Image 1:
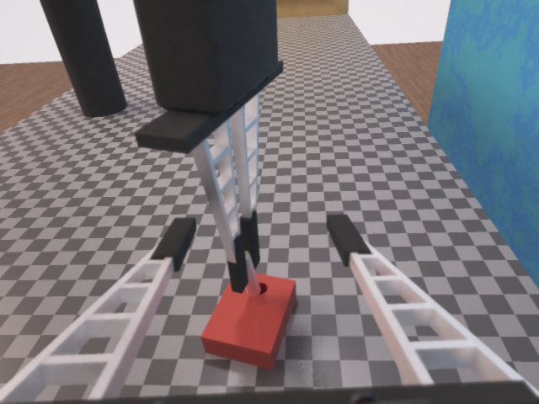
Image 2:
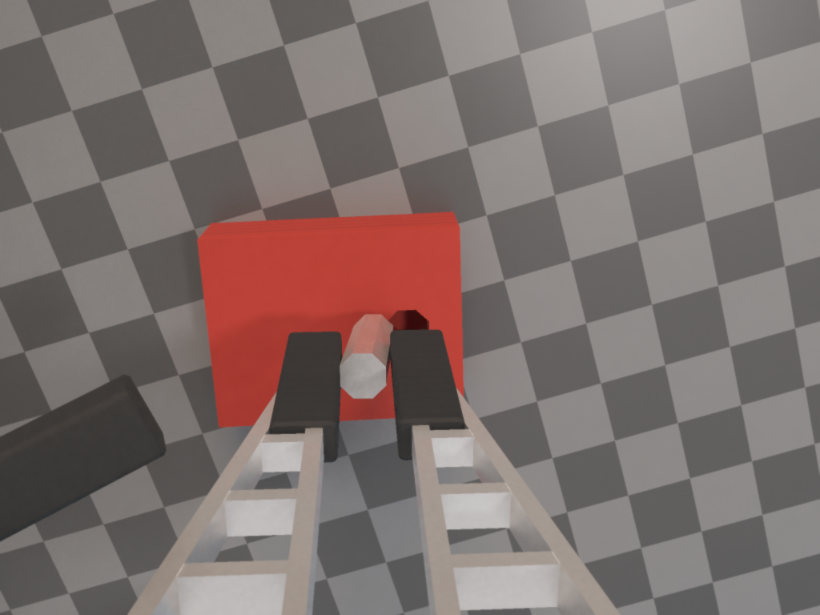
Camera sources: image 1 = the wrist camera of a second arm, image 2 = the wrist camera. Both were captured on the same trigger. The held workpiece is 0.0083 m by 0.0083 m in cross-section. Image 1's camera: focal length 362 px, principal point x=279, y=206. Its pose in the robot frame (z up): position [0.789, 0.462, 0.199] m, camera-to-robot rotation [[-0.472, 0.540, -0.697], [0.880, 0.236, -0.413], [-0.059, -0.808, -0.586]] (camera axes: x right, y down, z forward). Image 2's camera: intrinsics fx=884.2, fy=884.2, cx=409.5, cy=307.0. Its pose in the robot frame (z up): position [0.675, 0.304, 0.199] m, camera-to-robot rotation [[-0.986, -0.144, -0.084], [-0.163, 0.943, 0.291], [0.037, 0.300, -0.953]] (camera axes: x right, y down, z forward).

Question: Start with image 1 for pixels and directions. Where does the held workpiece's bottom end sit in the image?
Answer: x=254, y=291

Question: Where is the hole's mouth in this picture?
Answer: x=260, y=288

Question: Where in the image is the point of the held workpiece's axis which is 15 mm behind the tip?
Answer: x=248, y=275

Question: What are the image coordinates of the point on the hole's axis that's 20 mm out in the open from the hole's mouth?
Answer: x=257, y=266

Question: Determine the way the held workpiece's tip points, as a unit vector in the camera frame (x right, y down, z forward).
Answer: [0.17, 0.78, 0.60]

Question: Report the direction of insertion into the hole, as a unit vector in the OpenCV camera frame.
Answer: [0.06, 0.81, 0.59]

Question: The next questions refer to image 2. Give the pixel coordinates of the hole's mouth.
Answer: x=407, y=330

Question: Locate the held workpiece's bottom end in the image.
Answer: x=373, y=333

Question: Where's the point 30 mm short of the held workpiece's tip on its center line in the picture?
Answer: x=363, y=373

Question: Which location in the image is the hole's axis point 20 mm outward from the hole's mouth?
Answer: x=411, y=364

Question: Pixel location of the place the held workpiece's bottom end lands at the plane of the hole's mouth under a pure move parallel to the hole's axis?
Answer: x=373, y=326

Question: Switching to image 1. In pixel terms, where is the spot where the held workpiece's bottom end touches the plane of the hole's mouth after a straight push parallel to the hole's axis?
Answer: x=254, y=296

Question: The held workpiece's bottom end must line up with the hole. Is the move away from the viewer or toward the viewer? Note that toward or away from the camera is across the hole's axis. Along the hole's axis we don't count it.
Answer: away

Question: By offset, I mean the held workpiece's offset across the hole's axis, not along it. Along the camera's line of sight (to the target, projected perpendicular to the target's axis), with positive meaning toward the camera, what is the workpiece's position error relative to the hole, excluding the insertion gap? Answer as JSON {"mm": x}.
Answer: {"mm": 6}

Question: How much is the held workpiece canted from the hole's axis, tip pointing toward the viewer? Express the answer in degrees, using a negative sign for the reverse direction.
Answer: 0

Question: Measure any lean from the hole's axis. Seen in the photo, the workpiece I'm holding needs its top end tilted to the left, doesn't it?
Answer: No

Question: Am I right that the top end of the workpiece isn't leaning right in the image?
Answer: Yes

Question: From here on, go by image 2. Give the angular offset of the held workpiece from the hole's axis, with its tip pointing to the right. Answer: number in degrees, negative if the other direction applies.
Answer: 3

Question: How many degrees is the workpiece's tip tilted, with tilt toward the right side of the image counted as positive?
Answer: 3°
